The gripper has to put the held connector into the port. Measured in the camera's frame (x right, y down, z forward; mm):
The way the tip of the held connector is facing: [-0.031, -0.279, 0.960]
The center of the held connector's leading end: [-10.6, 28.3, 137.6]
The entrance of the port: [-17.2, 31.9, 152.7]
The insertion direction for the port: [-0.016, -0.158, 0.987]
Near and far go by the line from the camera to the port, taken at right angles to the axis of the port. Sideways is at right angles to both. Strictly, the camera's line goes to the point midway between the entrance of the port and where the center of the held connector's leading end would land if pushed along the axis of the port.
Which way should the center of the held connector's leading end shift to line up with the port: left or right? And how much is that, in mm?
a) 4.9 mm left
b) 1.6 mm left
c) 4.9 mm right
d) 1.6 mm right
a

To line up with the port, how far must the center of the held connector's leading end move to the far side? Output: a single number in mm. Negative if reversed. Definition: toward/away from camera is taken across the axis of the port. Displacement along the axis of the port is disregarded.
7.2

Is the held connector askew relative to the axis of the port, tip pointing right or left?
Left

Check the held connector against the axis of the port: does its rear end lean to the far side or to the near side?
Far side
